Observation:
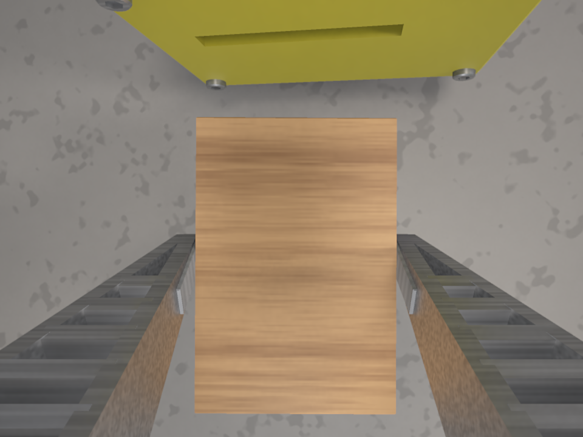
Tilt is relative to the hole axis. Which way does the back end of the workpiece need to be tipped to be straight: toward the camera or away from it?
The back end needs to be tipped away from the camera.
